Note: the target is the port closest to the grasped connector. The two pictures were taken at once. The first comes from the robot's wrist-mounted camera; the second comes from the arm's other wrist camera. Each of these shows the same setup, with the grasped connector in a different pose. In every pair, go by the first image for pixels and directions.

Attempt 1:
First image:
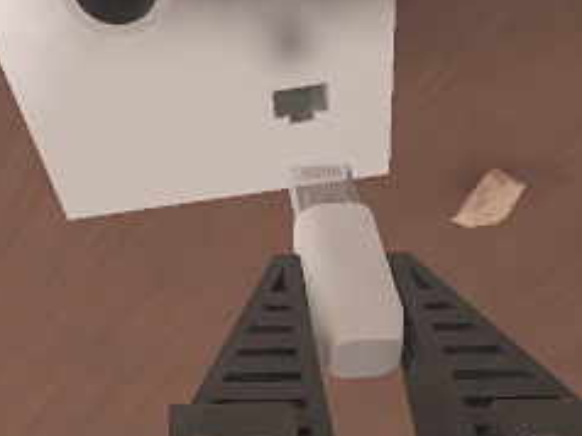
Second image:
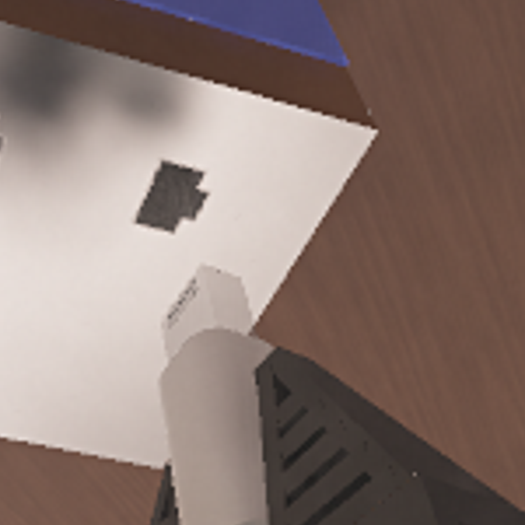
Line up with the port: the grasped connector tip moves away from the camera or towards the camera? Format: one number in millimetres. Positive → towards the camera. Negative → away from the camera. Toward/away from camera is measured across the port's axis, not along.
2
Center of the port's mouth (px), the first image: [300, 100]
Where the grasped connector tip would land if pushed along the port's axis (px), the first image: [302, 106]
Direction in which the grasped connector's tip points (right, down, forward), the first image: [-0.03, -0.72, 0.70]

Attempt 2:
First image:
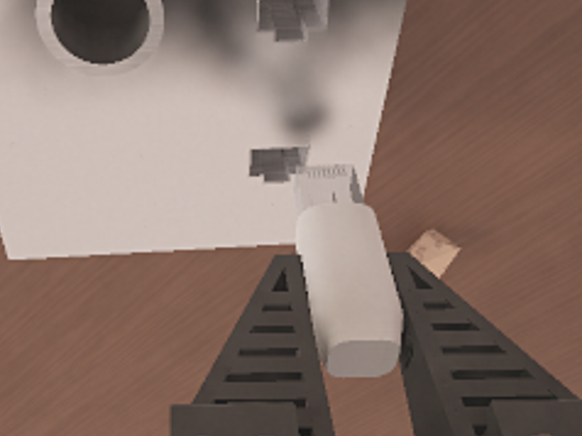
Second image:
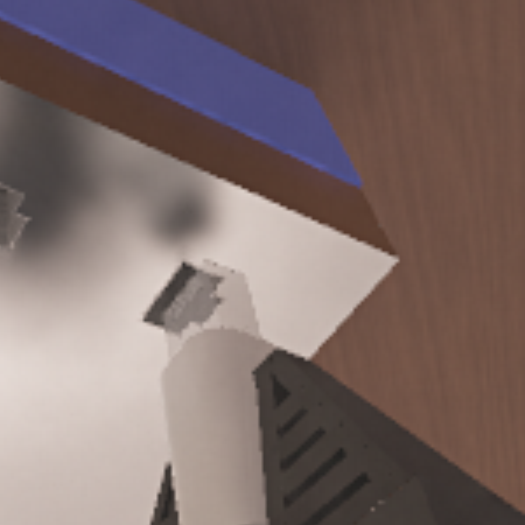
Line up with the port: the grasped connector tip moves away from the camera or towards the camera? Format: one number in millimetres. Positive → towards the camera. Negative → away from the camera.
-1
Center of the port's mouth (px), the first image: [278, 161]
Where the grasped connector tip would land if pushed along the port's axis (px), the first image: [314, 148]
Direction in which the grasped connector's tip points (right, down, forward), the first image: [0.00, -0.72, 0.69]

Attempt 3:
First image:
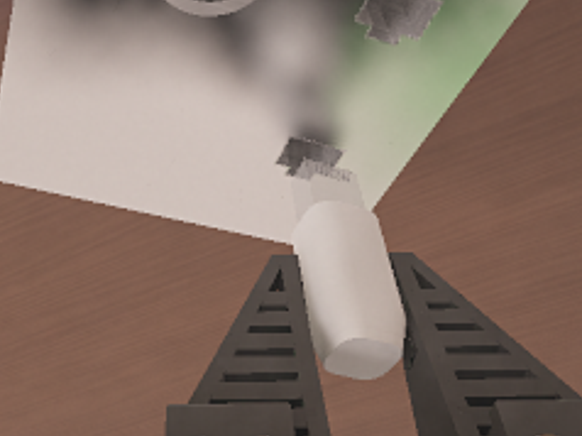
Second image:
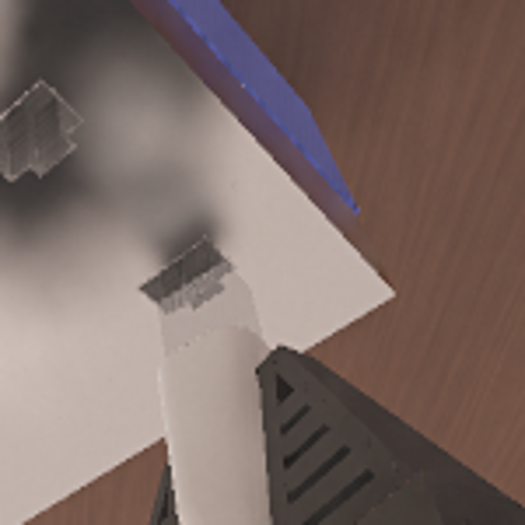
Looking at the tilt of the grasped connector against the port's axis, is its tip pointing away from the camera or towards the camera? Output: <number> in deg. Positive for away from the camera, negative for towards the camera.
2
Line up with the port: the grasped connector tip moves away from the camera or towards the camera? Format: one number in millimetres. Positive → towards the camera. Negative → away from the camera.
1
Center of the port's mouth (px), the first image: [309, 157]
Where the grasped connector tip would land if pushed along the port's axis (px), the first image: [318, 158]
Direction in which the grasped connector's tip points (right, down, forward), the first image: [0.00, -0.72, 0.69]
